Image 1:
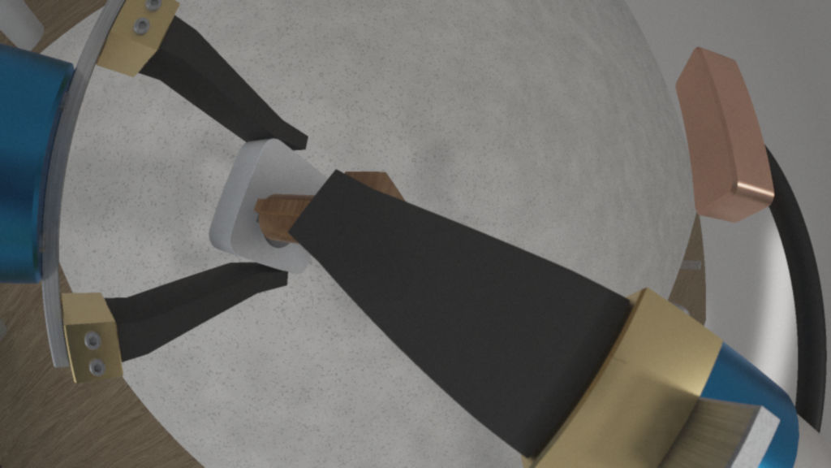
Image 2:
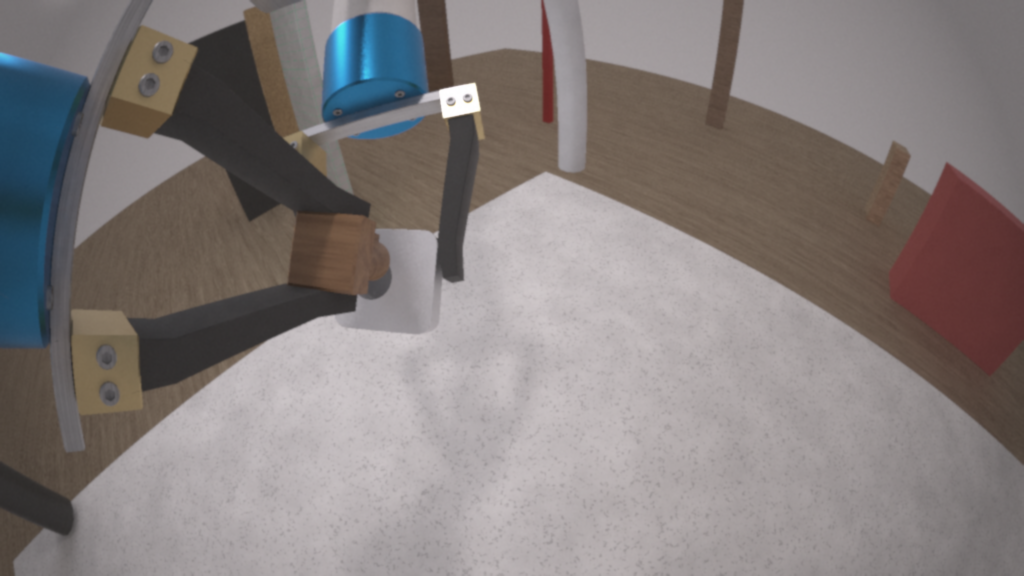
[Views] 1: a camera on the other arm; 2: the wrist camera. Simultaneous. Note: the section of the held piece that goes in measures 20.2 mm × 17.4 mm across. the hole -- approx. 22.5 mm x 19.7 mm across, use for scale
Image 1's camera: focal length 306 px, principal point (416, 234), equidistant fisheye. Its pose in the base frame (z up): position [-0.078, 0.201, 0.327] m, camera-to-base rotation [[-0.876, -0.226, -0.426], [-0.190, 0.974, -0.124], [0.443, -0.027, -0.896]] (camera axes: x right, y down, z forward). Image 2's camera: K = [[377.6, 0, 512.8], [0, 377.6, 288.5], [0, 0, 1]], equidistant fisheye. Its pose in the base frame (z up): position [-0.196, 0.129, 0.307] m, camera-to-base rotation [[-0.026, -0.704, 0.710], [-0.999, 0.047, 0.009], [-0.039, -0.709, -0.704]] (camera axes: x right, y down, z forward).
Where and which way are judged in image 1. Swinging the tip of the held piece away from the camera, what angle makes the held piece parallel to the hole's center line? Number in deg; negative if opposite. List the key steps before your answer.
Tip at (275, 216)
10 mm back along its center line: (294, 218)
If it were straight, that would be at (293, 219)
The difference has a component of 1.6 px away from the camera
At about 1.96 px/mm, that's 1.6 / 1.96 = 0.8 mm
Its tail end leans asin(0.8 / 10) = 5° that way, so its tip points towards the camera
Answer: 5

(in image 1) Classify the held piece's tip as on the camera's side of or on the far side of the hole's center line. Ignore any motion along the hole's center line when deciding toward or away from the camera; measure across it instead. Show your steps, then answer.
Image 1: tip at (275, 216), hole at (281, 223)
Image 2: tip at (371, 260), hole at (371, 277)
Let g be the gap along the axis, d the offset away from image 1's camera, and s the offset downward in image 1
s ≈ -2.3 mm
In image 1 it looks -2.7 mm out along the axis: 0.67 g + 0.74 d + 0.01 s = -2.7
In image 2 it looks -7.1 mm across the axis (down is positive): 0.93 d + 0.37 s = -7.1
Solving: g = 3.4 mm, d = -6.7 mm
Answer: camera's side

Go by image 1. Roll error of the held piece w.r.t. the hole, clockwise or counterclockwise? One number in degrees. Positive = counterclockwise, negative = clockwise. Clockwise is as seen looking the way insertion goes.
-3
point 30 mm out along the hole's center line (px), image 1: (338, 233)
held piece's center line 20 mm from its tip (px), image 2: (354, 257)
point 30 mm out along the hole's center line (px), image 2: (341, 270)
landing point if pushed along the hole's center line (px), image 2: (374, 261)
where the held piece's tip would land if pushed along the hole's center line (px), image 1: (269, 216)
